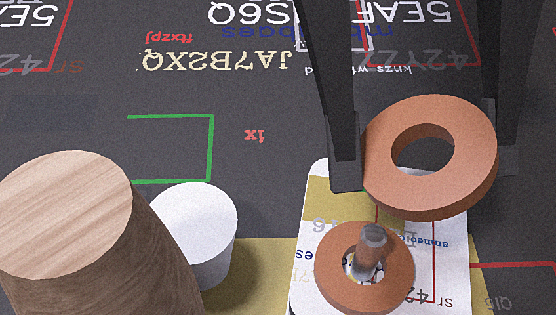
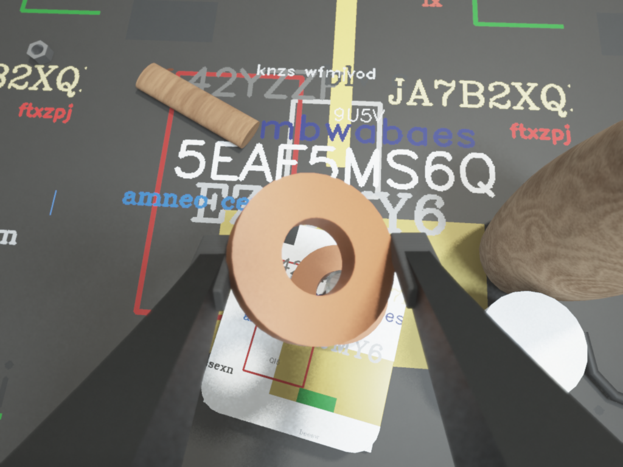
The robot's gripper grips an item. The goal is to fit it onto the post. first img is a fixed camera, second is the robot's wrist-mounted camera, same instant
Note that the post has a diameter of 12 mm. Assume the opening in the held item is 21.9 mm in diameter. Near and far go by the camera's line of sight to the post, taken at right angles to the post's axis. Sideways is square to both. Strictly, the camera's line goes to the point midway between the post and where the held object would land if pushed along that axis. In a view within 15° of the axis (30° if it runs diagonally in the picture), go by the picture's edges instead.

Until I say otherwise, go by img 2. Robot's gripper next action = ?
Tilt the item's rear end 24° to the left, pivoting on its bottom. Shift the item 0.0110 m to the right. Then slide it straight on.
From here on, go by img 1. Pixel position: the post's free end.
(374, 233)
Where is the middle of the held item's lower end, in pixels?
(426, 162)
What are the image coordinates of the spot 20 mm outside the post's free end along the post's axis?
(382, 210)
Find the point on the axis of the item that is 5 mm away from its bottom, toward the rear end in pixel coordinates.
(424, 154)
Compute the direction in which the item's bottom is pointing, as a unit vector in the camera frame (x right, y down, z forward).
[0.40, 0.53, 0.75]
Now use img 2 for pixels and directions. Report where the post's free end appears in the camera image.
(340, 283)
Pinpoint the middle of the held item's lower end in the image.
(308, 261)
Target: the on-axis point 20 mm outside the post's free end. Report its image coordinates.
(342, 275)
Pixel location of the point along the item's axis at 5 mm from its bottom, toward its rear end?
(314, 258)
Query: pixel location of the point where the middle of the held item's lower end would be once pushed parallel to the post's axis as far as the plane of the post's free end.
(313, 285)
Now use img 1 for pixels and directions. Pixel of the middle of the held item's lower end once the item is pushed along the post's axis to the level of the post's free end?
(398, 229)
